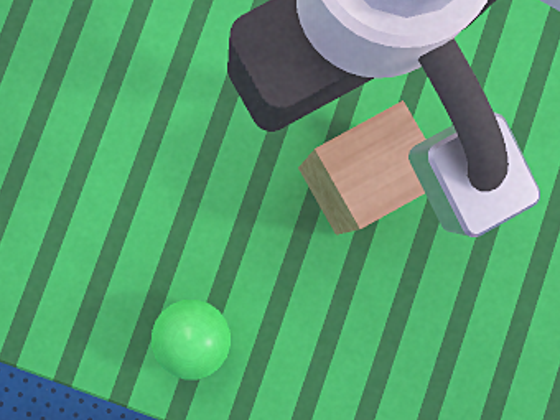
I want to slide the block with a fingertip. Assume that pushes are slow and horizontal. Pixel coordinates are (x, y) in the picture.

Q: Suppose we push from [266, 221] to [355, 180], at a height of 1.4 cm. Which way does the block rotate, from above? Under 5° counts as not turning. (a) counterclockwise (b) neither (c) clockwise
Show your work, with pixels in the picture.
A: In the picture, it goes mostly right.
The center of mass is at [366, 173]. Projected to the push's height, it's at [358, 178].
The push's line passes through the center of mass.
Pushing right, through the center of mass, slides it with almost no turn.
Answer: b
